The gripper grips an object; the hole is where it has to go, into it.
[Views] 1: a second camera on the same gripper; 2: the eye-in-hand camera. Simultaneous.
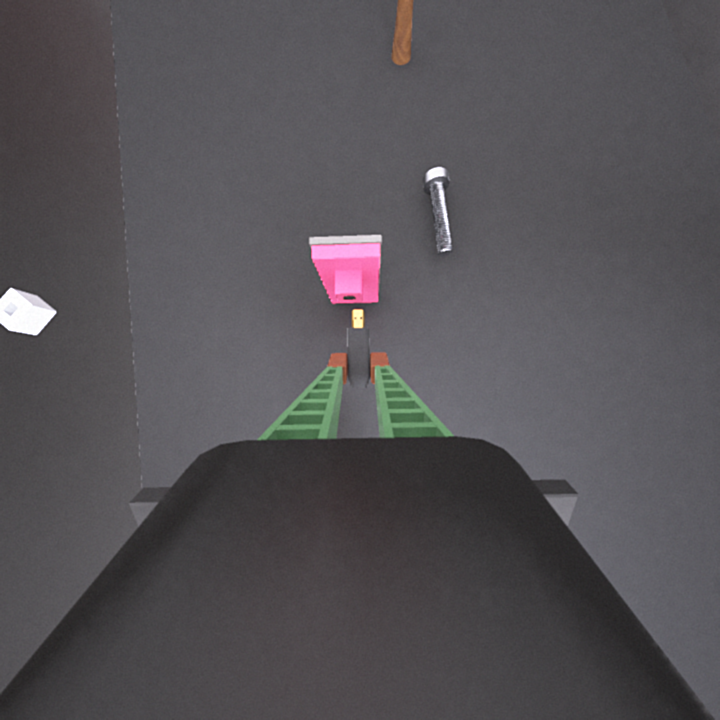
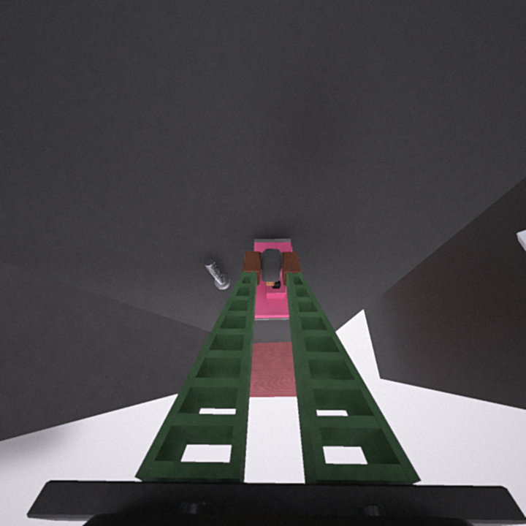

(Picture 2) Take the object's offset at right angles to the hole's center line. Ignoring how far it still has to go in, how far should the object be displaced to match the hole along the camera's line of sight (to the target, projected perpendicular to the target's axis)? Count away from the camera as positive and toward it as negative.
+1.6 mm
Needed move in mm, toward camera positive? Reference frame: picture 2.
-1.6 mm
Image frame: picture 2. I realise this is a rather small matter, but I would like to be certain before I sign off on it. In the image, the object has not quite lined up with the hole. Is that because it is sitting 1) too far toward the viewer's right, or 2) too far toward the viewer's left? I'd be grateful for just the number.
2
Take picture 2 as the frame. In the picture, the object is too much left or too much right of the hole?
Too much left
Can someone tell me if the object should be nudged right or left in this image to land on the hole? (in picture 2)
It should be nudged right.
